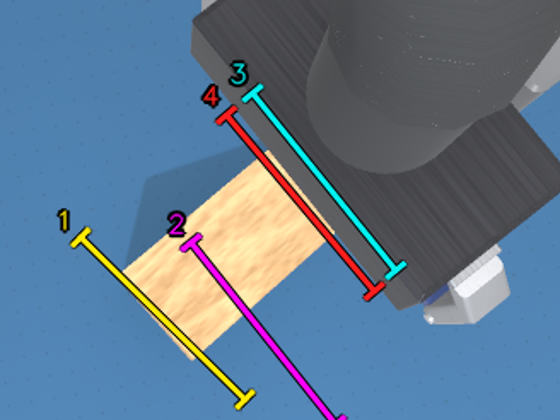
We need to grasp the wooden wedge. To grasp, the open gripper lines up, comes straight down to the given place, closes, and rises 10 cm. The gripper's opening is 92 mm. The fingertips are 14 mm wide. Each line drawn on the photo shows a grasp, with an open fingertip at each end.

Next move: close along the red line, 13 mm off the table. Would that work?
No
